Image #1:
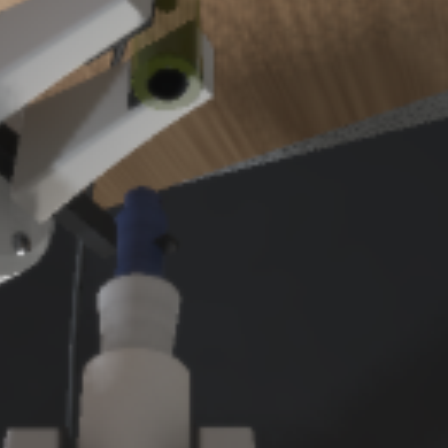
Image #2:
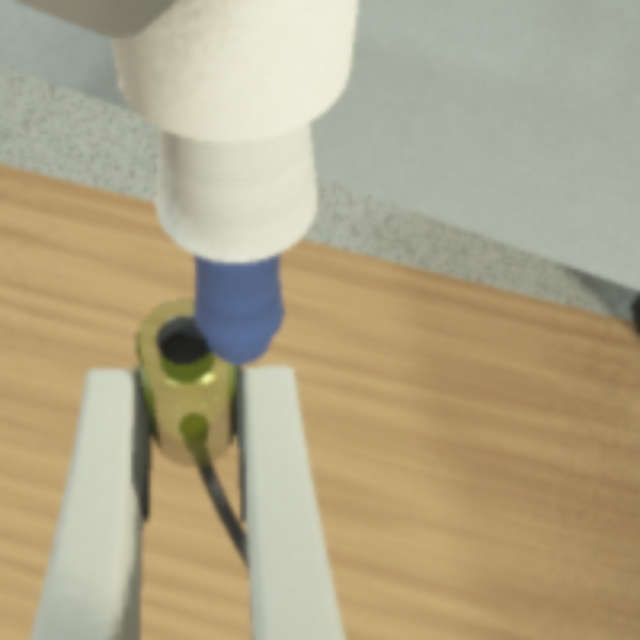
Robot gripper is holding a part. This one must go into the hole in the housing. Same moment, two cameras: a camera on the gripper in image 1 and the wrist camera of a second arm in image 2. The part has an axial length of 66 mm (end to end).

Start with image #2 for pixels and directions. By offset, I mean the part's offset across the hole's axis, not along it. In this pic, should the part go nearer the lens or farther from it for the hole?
Farther
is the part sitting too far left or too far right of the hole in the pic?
too far right
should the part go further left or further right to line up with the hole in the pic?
further left
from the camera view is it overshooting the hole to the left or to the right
to the right
